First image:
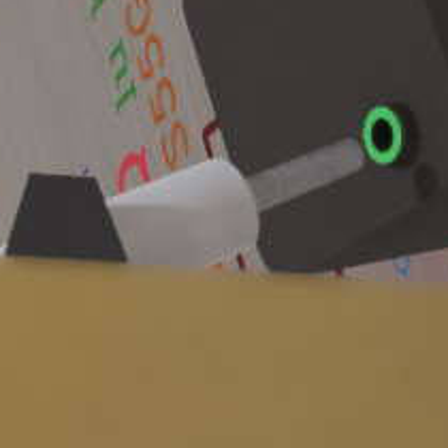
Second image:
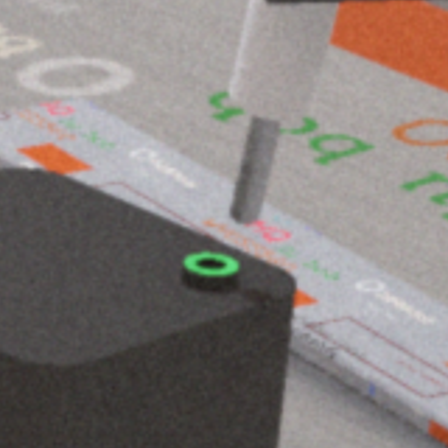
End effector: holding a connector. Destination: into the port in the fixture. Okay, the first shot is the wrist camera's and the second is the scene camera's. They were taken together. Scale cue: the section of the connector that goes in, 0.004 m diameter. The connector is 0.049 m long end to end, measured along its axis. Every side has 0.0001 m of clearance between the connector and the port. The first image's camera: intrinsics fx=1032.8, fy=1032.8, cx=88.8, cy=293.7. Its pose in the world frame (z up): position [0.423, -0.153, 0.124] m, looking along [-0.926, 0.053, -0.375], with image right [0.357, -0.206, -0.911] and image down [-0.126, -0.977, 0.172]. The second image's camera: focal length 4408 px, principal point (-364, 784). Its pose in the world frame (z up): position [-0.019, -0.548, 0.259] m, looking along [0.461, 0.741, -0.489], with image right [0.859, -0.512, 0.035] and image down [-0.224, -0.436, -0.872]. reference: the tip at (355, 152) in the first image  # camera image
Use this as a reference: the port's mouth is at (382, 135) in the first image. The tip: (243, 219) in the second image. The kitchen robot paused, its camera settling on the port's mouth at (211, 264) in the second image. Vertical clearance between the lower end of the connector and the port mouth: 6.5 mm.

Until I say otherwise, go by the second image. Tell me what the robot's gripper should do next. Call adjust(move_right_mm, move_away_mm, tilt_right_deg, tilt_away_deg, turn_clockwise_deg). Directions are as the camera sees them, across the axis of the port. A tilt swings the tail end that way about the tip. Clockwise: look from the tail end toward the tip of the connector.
adjust(-3.5, -0.2, -6, 10, 0)
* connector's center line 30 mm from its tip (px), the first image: (136, 242)
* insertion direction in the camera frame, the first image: [0.91, -0.17, 0.37]
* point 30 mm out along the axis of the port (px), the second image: (234, 42)
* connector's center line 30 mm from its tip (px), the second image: (291, 15)
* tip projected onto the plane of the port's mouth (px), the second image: (238, 266)
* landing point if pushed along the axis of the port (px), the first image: (400, 146)
